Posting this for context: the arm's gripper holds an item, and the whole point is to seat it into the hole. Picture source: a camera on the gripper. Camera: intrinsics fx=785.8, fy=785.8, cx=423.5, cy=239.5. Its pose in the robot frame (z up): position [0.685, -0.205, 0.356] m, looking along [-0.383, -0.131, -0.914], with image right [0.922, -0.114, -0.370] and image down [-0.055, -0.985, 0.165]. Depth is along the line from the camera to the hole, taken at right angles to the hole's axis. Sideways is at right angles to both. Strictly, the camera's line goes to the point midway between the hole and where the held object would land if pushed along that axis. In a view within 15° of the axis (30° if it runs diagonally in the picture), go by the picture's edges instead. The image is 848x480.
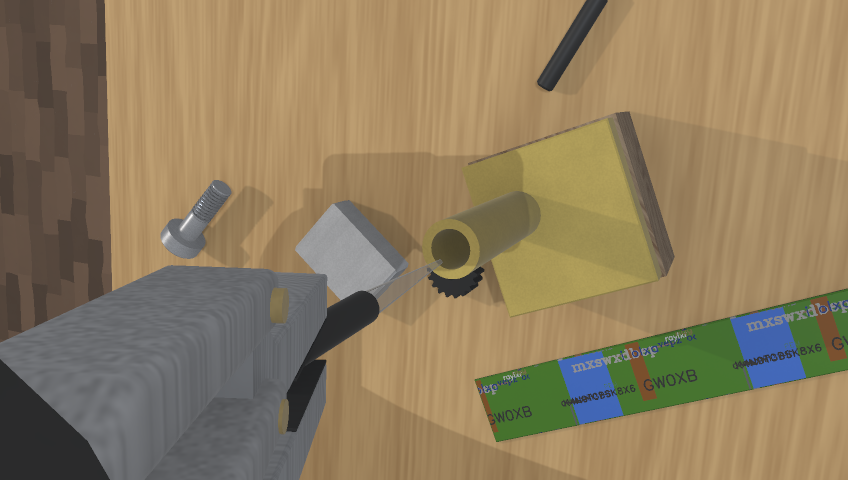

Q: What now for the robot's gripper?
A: It's lined up and straight, so push it straight in.

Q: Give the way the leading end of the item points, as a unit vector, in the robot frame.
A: [0.02, 0.03, -1.00]

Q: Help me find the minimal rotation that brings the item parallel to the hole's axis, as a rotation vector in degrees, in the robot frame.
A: [-2, 1, 0]

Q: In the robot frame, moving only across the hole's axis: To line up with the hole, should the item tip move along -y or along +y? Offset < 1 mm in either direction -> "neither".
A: +y

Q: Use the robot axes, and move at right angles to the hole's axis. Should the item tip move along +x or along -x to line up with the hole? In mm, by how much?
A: -x, 0.4 mm

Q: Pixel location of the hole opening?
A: (450, 249)

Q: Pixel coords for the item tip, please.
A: (440, 261)

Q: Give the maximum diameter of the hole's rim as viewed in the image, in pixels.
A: 41 px

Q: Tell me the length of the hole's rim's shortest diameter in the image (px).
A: 38 px

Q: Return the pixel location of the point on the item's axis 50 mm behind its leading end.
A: (362, 308)

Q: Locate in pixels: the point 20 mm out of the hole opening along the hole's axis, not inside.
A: (426, 261)

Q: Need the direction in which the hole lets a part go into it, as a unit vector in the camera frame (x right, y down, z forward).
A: [0.37, -0.16, 0.91]

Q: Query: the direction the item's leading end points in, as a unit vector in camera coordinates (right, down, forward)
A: [0.39, -0.19, 0.90]

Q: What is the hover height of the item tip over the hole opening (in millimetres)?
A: 10.7 mm

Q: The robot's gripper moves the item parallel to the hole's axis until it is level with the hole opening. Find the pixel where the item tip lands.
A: (452, 255)

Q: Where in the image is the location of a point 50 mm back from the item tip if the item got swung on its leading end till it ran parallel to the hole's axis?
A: (365, 302)

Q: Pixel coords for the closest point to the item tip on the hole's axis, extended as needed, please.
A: (438, 255)
